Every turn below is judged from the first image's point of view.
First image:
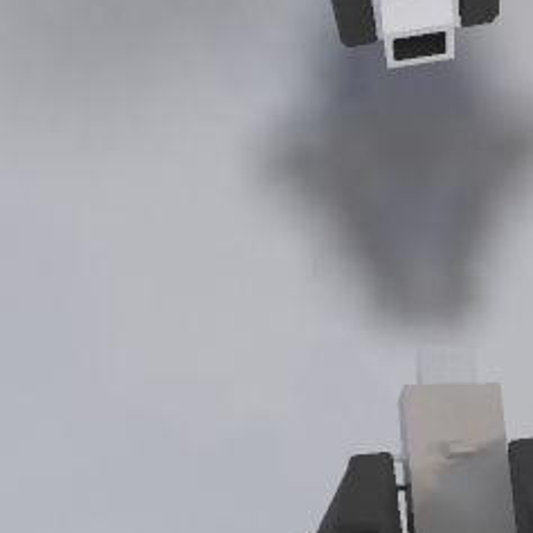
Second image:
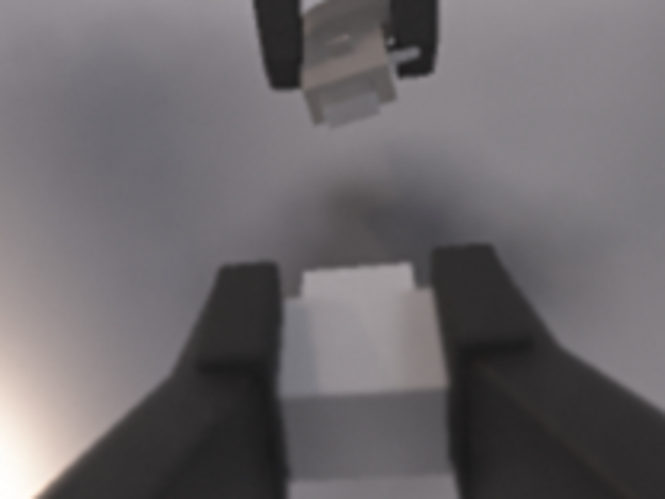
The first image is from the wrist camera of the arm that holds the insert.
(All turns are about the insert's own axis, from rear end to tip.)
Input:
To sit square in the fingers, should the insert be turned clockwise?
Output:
No
